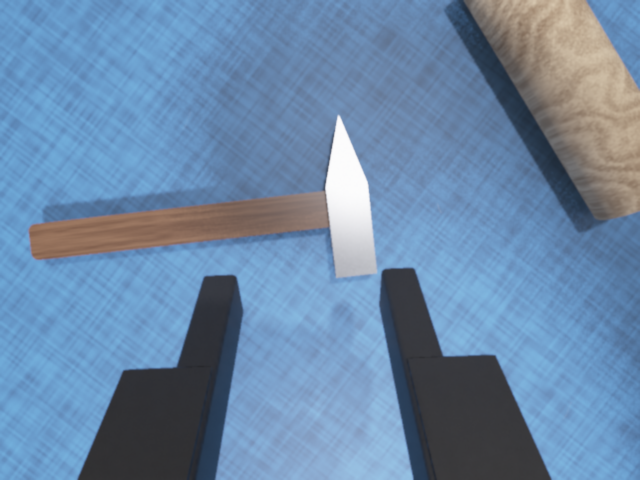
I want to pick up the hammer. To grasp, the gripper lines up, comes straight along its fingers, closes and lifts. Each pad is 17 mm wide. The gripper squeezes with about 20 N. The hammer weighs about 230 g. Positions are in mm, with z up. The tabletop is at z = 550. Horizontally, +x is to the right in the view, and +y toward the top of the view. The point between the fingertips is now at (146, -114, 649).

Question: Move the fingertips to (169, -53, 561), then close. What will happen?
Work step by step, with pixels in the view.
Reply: Open fingertips: (315, 151) and (398, 148)
Their height above the table: 11 mm
Way in: clear.
The fingers overlap it by 17 mm from their tips.
Width at the pads: 17 mm
Once gripped, the pads press on it about 20° from head-on.
Weight: about 230 g
Center of mass: (329, 214)
The pads can hold that.
Answer: It's held firmly, and lifts cleanly.

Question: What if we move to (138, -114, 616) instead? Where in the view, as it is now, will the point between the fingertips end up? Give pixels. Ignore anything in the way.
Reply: (289, 279)

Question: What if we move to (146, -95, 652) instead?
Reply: (310, 228)
